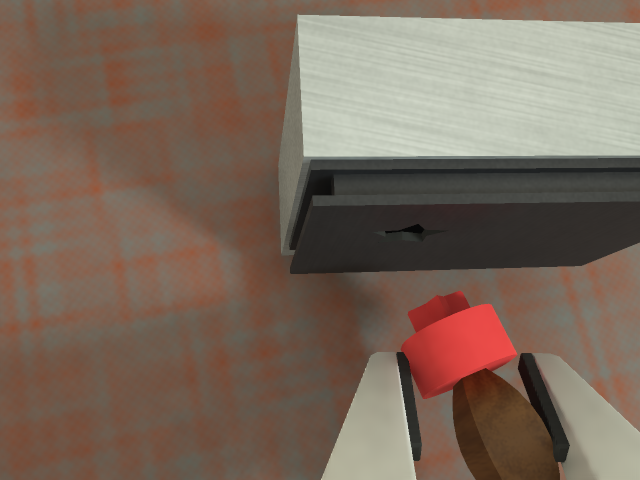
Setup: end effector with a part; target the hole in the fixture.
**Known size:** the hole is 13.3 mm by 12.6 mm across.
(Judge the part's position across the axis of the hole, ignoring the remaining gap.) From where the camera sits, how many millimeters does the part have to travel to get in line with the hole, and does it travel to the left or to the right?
3.4 mm, to the left

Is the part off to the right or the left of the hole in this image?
The right

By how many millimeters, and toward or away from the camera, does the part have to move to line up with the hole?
18.5 mm toward the camera.

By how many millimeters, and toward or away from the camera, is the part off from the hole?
18.5 mm away from the camera.

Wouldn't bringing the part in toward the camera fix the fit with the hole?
Yes

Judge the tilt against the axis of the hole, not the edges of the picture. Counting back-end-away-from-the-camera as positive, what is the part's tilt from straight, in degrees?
-5 degrees

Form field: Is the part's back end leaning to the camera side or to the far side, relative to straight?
The back end leans 5° to the camera side.

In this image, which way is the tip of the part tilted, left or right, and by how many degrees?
Left, 20 degrees

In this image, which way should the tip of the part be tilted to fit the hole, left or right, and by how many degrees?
Right, 20 degrees

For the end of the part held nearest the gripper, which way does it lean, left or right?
right
